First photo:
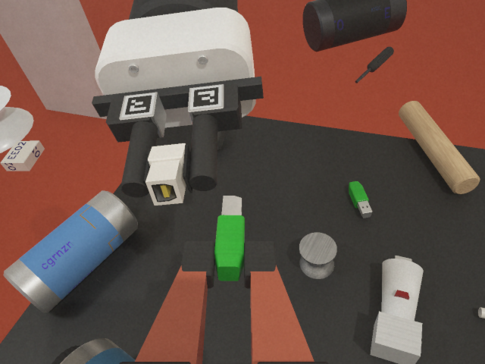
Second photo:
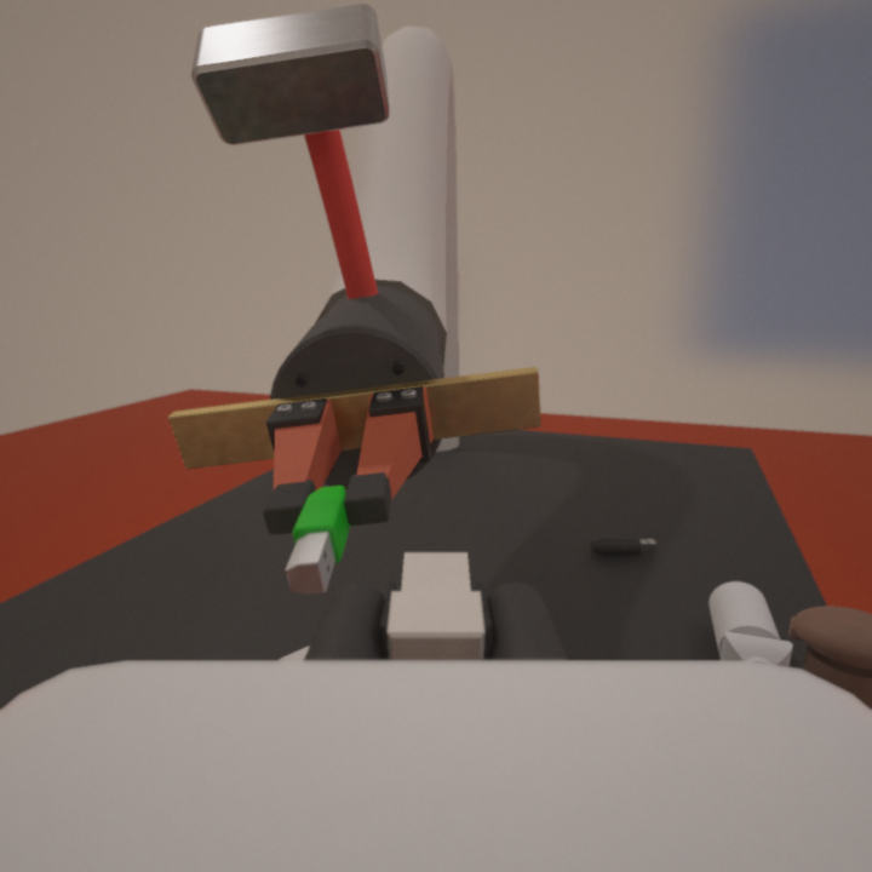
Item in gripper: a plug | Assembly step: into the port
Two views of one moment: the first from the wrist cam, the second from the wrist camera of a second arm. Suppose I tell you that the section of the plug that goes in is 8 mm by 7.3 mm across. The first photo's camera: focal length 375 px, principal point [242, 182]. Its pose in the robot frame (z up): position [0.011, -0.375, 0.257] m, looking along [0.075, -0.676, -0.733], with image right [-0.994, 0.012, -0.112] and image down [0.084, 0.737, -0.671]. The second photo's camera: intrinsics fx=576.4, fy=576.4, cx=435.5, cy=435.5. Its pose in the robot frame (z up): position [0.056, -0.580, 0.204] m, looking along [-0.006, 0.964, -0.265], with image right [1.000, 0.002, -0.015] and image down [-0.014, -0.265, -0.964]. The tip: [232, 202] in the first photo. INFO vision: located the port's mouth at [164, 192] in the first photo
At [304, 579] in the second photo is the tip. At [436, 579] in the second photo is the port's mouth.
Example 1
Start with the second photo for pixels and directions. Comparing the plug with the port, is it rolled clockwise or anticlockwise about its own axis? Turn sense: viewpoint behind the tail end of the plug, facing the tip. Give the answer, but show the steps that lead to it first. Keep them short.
Across its tip, its midline runs from [288, 581] to [321, 578]
Matched to the port, that would run from [287, 579] to [321, 579]
So it's rolled about 7° clockwise
So: clockwise

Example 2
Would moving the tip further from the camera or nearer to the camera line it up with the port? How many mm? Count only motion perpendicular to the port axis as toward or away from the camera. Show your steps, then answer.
The second photo: tip at [304, 579], port at [436, 579]
The first photo: tip at [232, 202], port at [164, 192]
Let g be the gap along the axis, d the offset away from the second photo's camera, and s the offset to the right in the second photo
s ≈ -26.6 mm
In the second photo it looks 0.1 mm out along the axis: 0.61 g - 0.78 d - 0.14 s = 0.1
In the first photo it looks -2.5 mm out along the axis: 0.67 g + 0.6 d + 0.43 s = -2.5
Solving: g = 5.4 mm, d = 8.9 mm
So: 8.9 mm nearer

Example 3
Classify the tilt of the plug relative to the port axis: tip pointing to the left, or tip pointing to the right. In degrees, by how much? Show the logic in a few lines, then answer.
Tip at [304, 579]
30 mm back along its center line: [330, 507]
If it were straight, that would be at [328, 506]
The difference has a component of 2.0 px to the right
At about 3.88 px/mm, that's 2.0 / 3.88 = 0.5 mm
Its tail end leans asin(0.5 / 30) = 1° that way, so its tip points to the left
So: 1 deg left
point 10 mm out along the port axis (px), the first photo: [160, 209]
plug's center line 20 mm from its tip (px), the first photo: [230, 240]
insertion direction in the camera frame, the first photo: [0.00, -0.63, 0.78]
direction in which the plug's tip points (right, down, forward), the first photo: [0.02, -0.64, 0.77]
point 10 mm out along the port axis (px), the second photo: [436, 550]
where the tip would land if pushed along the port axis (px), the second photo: [299, 596]
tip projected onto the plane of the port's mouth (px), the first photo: [233, 193]
